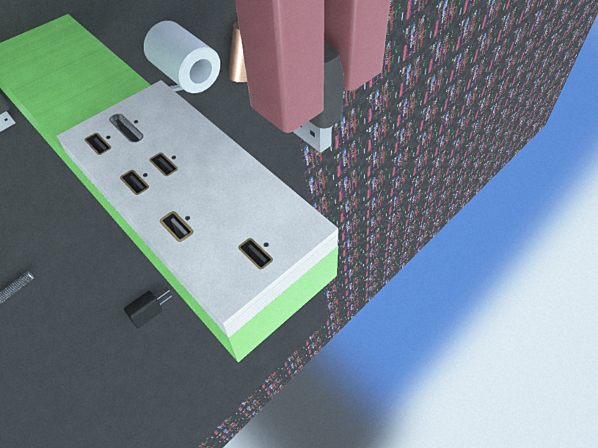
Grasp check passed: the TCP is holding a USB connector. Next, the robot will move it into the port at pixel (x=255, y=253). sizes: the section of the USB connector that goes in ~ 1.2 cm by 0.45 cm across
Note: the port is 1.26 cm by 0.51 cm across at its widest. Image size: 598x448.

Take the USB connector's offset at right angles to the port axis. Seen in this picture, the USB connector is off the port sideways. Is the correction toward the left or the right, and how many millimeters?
Toward the left, 23 mm

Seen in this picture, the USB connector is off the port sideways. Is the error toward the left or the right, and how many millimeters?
Toward the right, 23 mm

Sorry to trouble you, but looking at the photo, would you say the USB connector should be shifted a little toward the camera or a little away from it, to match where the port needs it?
toward

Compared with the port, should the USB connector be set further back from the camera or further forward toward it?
Further forward
